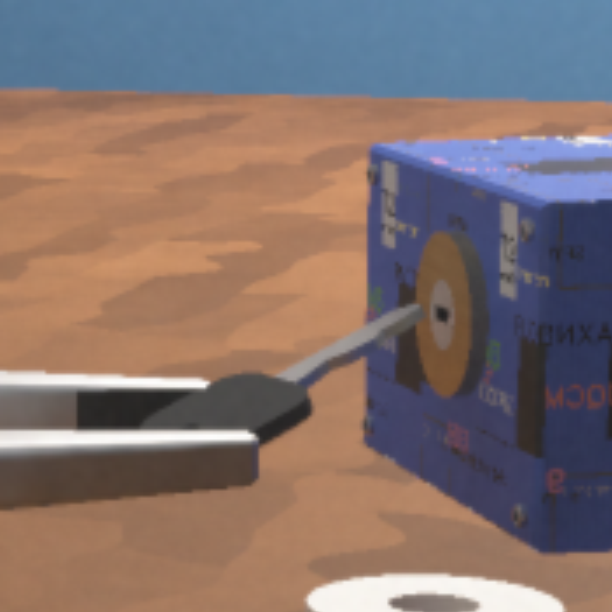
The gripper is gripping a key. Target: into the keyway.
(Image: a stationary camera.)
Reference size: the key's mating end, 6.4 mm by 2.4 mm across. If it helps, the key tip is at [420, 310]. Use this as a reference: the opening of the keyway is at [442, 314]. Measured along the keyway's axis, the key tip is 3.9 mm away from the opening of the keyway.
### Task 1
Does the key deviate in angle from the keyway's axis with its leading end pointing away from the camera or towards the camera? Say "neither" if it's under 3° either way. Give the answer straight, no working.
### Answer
Away
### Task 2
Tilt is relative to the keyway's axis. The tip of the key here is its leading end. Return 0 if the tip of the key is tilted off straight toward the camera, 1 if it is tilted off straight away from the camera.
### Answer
1
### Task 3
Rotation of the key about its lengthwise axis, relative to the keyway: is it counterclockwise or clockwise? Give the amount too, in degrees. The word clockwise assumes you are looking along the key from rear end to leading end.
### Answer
Hard to tell from this view: probably between 17° clockwise and 28° counterclockwise. A closer look or another angle would help.
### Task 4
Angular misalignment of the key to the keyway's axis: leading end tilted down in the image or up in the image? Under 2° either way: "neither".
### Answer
Up
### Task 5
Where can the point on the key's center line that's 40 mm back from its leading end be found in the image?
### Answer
[241, 410]
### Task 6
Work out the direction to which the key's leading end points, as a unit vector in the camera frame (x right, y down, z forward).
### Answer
[0.86, -0.44, 0.28]
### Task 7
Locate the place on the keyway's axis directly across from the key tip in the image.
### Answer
[420, 315]
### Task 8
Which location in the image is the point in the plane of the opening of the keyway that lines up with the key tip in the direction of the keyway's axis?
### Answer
[442, 309]
